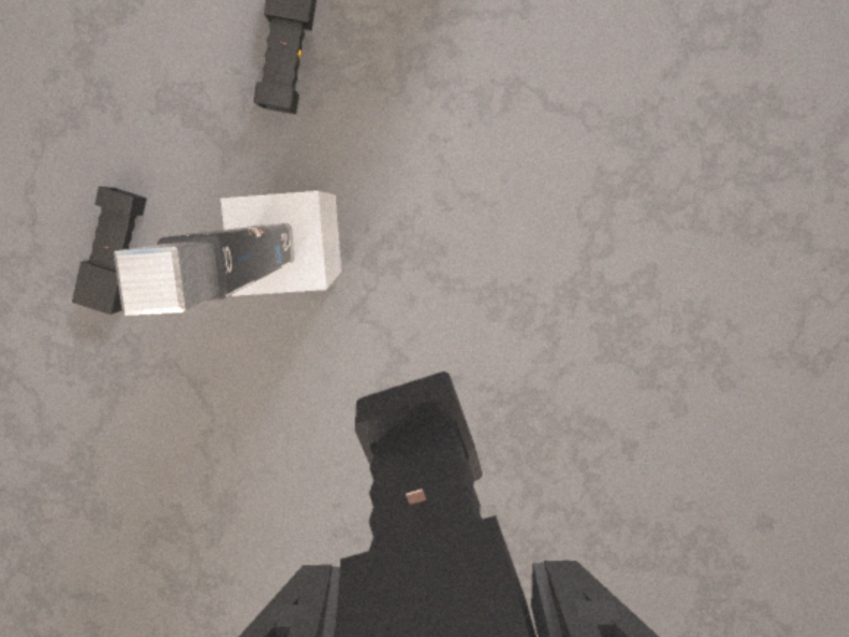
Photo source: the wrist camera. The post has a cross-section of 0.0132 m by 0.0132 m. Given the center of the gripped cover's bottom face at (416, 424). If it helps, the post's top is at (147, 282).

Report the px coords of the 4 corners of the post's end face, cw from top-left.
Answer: (115, 255), (172, 250), (179, 308), (123, 312)

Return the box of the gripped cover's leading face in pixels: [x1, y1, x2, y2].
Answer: [353, 368, 476, 476]

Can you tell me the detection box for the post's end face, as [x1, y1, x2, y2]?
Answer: [115, 250, 179, 312]

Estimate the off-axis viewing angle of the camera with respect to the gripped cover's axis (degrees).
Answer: 31°

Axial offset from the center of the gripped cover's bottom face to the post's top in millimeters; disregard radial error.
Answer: 5 mm

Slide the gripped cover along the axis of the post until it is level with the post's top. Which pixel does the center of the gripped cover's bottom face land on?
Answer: (415, 417)

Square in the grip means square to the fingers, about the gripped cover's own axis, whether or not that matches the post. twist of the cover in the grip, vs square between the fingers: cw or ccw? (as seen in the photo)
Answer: ccw

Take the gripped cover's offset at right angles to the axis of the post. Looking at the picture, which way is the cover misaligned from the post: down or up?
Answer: Down

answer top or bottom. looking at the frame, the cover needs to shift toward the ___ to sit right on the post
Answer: top

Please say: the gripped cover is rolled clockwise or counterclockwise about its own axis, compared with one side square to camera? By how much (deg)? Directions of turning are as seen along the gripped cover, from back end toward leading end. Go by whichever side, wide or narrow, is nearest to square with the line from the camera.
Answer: Counterclockwise, 13°

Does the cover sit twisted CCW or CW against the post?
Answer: It sits twisted 16° CCW.

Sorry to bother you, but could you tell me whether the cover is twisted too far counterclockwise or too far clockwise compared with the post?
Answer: Counterclockwise

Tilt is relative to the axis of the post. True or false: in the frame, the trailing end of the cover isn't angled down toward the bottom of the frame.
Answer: False

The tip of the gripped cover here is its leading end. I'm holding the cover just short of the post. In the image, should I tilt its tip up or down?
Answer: Down

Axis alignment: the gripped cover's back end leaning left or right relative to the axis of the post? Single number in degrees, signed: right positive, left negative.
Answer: 1

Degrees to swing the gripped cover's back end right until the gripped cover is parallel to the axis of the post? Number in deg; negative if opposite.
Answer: -1
